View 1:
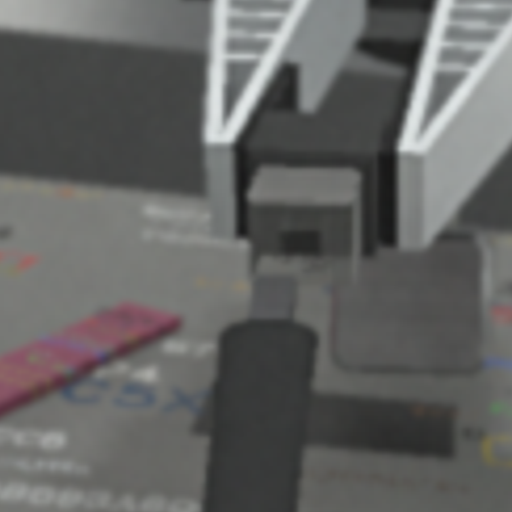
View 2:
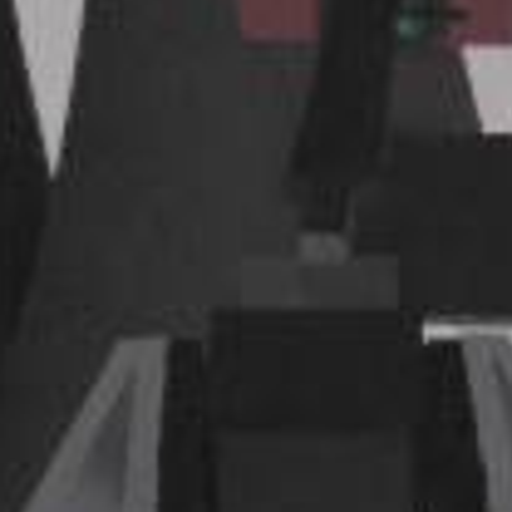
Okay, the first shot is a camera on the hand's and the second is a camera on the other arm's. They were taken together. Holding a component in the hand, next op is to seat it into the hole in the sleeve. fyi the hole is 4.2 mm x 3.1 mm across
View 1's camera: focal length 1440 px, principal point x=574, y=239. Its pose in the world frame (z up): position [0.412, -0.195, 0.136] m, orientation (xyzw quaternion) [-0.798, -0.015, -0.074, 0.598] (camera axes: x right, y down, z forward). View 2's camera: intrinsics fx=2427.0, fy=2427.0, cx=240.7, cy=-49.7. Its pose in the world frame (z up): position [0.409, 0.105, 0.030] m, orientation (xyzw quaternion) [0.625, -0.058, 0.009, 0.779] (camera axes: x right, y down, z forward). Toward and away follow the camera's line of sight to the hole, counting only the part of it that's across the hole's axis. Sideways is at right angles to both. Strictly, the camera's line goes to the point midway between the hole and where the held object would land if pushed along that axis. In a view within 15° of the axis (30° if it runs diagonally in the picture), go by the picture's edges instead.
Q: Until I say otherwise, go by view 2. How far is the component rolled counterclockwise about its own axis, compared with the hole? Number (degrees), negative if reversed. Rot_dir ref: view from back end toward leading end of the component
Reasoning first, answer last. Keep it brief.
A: Across its leading end, its midline runs from x=299, y=248 to x=347, y=249
Matched to the hole, that would run from x=299, y=247 to x=347, y=249
So it's rolled about 1° clockwise
Final answer: -1
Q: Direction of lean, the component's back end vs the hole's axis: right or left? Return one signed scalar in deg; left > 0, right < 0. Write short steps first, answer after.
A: Leading end at x=323, y=248
30 mm back along its center line: x=355, y=63
If it were straight, that would be at x=327, y=91
The difference has a component of 26.7 px right
At about 11.45 px/mm, that's 26.7 / 11.45 = 2.3 mm
Its back end leans asin(2.3 / 30) = 4° that way, so its leading end points left
Final answer: -4
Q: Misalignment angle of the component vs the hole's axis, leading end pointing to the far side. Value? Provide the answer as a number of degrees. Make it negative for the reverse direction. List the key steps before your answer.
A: Leading end at x=323, y=248
30 mm back along its center line: x=355, y=63
If it were straight, that would be at x=327, y=91
The difference has a component of 30.3 px to the near side
At about 10.54 px/mm, that's 30.3 / 10.54 = 2.9 mm
Its back end leans asin(2.9 / 30) = 6° that way, so its leading end points to the far side
Final answer: 6
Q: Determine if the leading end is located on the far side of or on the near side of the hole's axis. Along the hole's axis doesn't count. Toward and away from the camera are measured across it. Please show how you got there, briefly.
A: Leading end at x=323, y=248, hole at x=319, y=315
Gap along the axis ≈ 16.9 mm
Pushed straight in, it lands at x=320, y=360
Its miss has a component of 44.3 px to the far side
Scale that way ≈ 12.76 px/mm
Offset = 44.3 / 12.76 = 3.5 mm
Final answer: far side
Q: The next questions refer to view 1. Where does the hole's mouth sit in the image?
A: x=300, y=244
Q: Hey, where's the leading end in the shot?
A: x=275, y=286
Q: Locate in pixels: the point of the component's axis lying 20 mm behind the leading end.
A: x=260, y=418
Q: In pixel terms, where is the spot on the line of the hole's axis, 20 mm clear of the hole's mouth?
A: x=271, y=336
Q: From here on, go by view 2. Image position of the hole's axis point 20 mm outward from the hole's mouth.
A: x=323, y=189
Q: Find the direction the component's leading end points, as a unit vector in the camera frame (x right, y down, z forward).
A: [-0.12, 0.43, -0.89]
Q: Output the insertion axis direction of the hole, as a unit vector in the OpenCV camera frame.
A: [-0.04, 0.34, -0.94]
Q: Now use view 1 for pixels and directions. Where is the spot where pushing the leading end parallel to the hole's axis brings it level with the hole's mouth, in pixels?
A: x=299, y=213
